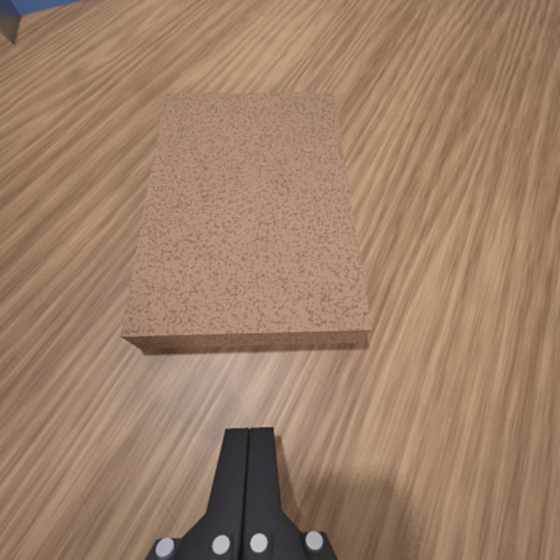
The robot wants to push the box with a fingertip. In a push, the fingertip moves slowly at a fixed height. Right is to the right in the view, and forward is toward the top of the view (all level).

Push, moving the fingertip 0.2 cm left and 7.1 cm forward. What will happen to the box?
It slides along with almost no turn.
